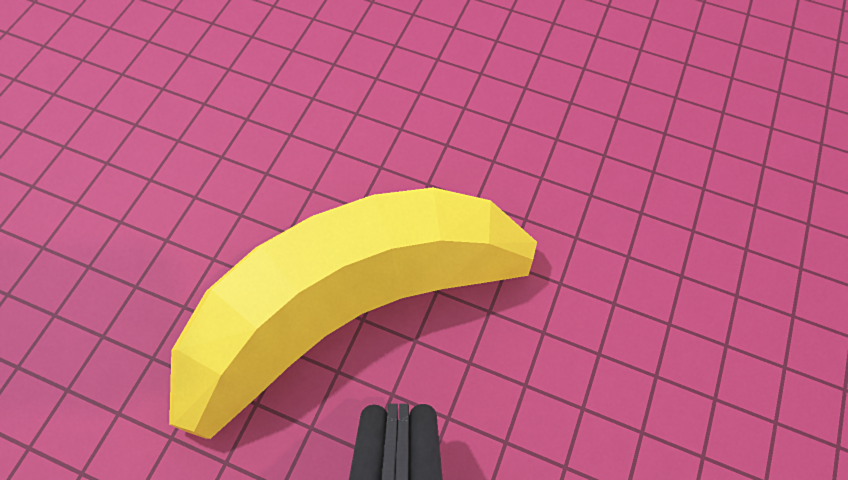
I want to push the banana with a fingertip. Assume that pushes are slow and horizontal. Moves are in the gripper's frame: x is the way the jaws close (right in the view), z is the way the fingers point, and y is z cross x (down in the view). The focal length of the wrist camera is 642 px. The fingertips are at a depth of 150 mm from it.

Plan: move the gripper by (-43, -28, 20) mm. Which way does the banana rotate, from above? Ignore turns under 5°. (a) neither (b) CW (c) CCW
b

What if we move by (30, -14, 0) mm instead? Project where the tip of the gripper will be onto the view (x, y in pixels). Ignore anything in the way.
(529, 361)
